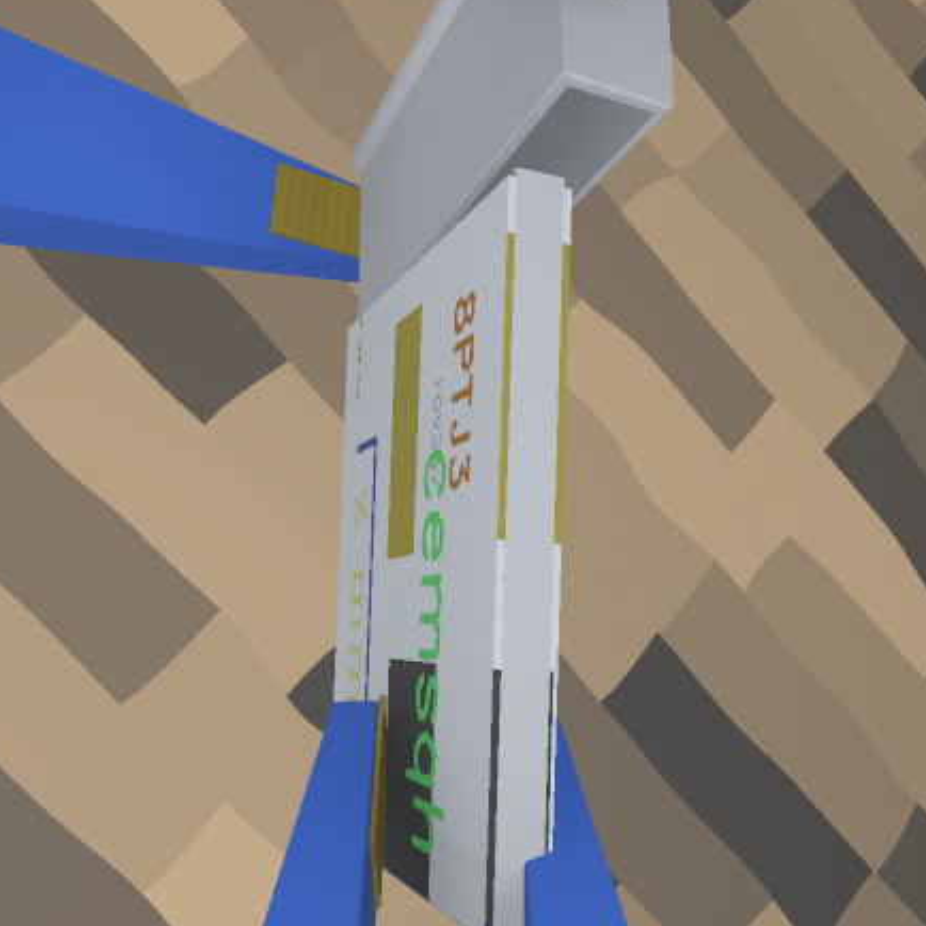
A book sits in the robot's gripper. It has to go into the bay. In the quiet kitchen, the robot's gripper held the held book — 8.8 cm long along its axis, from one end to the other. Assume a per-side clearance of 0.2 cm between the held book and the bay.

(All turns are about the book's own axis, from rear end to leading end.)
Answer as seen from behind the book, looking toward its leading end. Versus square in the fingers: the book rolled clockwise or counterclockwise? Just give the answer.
Clockwise
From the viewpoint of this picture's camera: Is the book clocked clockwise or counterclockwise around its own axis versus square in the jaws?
Clockwise
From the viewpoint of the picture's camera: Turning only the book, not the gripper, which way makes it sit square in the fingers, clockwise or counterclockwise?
Counterclockwise
